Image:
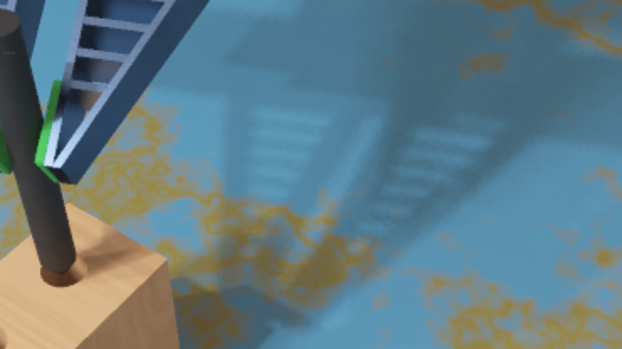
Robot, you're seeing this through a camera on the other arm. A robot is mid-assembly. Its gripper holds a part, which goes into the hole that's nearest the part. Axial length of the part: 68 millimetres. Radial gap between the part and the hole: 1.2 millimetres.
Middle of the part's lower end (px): [61, 272]
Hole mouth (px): [63, 269]
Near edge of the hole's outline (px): [68, 286]
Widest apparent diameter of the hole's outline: 48 px
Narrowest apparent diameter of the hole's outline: 35 px
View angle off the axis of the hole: 42°
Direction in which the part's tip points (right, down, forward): [0.01, 0.63, 0.78]
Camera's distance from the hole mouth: 23.8 cm
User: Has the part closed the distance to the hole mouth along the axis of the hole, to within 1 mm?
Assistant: Yes
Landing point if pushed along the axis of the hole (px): [62, 274]
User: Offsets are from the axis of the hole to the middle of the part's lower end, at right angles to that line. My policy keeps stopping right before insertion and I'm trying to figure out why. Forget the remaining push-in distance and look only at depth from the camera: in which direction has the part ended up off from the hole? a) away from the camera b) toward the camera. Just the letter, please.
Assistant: b
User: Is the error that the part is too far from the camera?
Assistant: No
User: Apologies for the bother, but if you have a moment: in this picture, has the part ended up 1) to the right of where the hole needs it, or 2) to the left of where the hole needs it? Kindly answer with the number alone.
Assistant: 2
